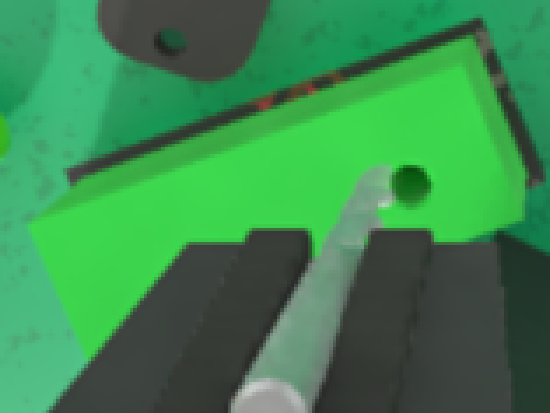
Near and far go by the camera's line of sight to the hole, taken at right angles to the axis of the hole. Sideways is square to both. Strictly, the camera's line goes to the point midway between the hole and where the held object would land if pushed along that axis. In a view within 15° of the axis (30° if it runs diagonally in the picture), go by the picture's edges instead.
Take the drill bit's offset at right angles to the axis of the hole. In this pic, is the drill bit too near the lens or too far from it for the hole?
Too near
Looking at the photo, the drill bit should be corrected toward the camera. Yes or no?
No
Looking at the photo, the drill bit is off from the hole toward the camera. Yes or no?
Yes
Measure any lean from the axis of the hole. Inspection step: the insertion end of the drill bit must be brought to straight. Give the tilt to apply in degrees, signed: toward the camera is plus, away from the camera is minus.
7°
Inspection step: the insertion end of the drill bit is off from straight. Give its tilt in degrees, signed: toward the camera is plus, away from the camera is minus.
-7°
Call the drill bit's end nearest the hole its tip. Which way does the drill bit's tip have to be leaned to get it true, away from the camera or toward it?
Toward
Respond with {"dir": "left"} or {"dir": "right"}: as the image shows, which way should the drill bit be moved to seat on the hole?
{"dir": "right"}
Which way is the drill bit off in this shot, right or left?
It's off to the left.
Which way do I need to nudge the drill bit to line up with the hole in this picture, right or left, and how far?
Right, 3.4 mm
